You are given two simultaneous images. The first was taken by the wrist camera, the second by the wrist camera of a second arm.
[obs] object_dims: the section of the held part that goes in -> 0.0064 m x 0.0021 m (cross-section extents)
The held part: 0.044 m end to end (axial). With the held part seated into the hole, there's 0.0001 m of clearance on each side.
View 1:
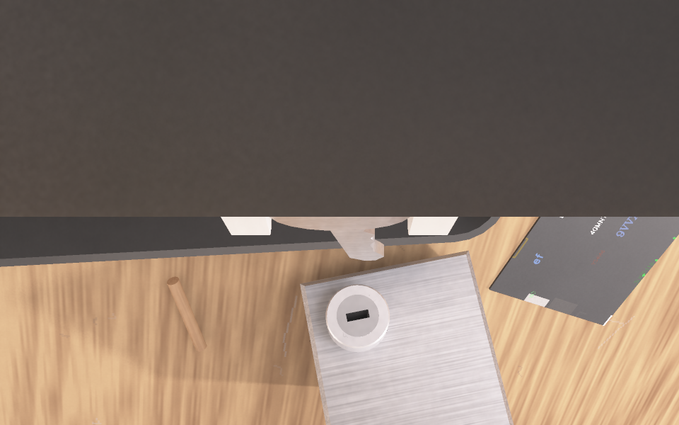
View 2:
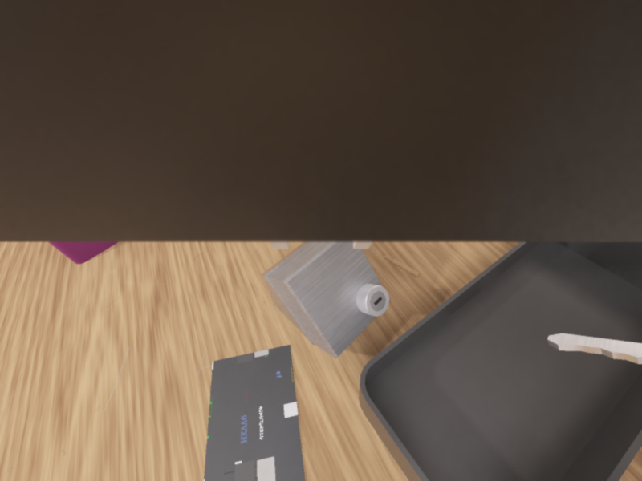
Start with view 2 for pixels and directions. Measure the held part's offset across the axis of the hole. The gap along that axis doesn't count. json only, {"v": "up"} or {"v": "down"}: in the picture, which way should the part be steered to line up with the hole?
{"v": "down"}
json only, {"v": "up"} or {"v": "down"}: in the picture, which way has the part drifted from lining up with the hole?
{"v": "up"}
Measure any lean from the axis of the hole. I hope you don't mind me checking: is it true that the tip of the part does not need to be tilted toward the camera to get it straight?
Yes
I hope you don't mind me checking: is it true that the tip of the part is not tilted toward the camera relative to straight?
No
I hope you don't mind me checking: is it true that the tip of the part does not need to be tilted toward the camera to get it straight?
Yes
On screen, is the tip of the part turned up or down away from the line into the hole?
down
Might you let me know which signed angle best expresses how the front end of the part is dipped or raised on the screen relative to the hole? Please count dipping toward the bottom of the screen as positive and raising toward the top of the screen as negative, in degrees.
+7°
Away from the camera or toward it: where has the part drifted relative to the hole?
Toward it
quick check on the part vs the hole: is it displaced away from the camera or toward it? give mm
toward the camera, 3 mm
